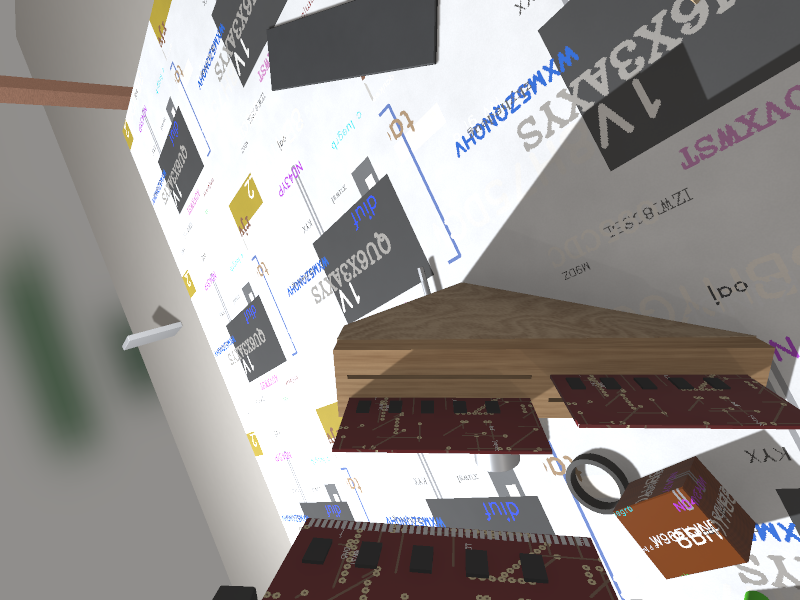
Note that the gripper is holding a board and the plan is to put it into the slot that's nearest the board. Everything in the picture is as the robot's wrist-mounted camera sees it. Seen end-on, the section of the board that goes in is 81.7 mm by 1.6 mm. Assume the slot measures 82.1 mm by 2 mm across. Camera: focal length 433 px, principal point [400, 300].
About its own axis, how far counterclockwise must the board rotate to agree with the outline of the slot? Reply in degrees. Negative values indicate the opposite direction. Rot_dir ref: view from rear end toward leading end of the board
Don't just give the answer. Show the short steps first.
Across its leading end, its midline runs from [313, 520] to [583, 539]
Matched to the slot, that would run from [313, 520] to [583, 539]
So it's rolled about 0°
So: 0
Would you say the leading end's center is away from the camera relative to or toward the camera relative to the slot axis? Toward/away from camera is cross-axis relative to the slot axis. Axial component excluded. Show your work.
Leading end at [442, 529], slot at [438, 376]
Gap along the axis ≈ 74.2 mm
Pushed straight in, it lands at [438, 398]
Its miss has a component of 21.3 px away from the camera
Scale that way ≈ 1.99 px/mm
Offset = 21.3 / 1.99 = 10.7 mm
So: away
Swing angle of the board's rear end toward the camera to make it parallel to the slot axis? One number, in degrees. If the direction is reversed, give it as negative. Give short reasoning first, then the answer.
If it were straight, the board would be seen about 45° from end-on
It's seen about 35° from end-on
Its rear end leans 45 - 35 = 10° toward the camera, so its leading end points away from the camera
So: -10
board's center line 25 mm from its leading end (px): [438, 597]
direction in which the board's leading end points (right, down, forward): [0.13, -0.12, 0.98]
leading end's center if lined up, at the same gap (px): [442, 499]
